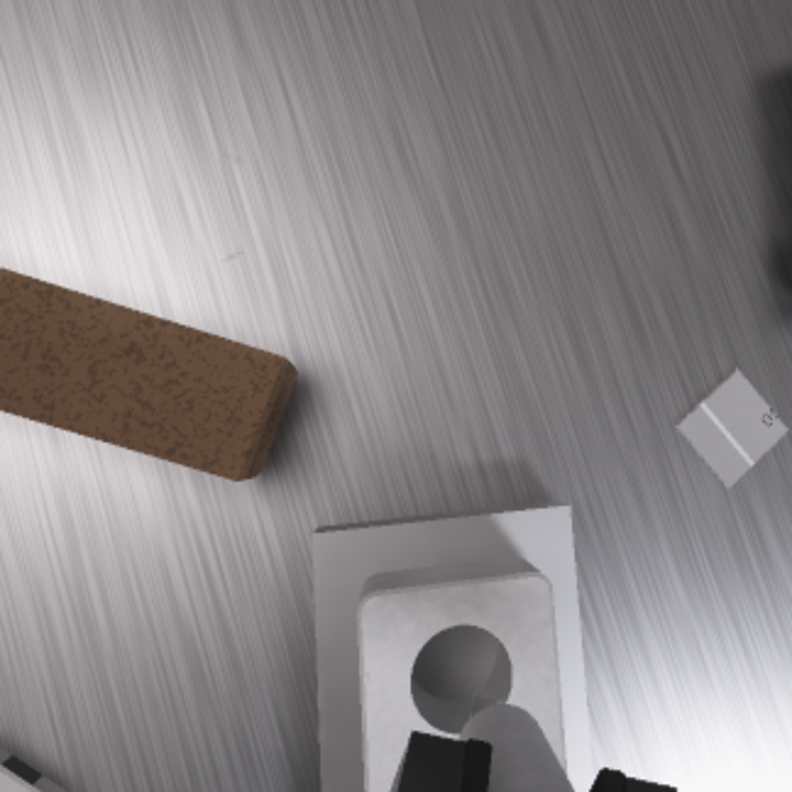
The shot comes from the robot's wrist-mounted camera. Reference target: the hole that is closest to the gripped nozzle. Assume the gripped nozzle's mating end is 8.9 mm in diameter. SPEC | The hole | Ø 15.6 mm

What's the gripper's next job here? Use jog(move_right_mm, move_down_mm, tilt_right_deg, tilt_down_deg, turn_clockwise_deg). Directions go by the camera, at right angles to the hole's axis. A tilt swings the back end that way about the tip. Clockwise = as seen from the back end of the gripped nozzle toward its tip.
jog(-0.8, 2.3, 0, 0, 0)
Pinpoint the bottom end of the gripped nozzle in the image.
[481, 701]
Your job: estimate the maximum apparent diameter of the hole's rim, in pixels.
111
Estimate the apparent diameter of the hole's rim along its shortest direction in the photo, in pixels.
100
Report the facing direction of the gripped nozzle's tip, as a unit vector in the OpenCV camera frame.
[-0.19, 0.22, 0.96]
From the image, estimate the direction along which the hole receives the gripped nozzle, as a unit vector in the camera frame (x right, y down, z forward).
[-0.19, 0.22, 0.96]
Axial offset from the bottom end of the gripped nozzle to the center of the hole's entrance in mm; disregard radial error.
Unclear from nearly end-on: probably 9 to 27 mm. A look from the side would settle it.
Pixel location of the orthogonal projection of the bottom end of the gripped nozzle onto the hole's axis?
[475, 720]
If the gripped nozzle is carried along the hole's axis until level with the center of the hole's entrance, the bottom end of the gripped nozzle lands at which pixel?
[467, 662]
